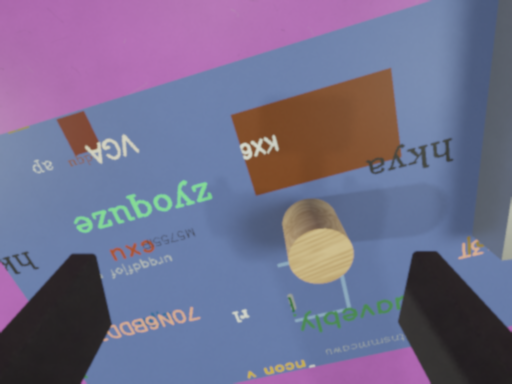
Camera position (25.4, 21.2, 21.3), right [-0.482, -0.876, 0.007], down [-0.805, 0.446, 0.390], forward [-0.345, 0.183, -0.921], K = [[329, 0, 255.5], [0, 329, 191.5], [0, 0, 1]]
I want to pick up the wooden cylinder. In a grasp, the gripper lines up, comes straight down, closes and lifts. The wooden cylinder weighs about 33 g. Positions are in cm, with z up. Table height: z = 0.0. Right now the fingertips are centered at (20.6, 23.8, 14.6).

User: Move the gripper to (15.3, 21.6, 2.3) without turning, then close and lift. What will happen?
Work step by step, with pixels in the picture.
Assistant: Open fingertips: (266, 205) and (383, 205)
Their height above the table: 2.3 cm
Way in: clear.
The fingers overlap it by 2.1 cm from their tips.
They only catch its edge, so the first finger pushes it aside.
Answer: A finger catches its edge, and pushes it aside.
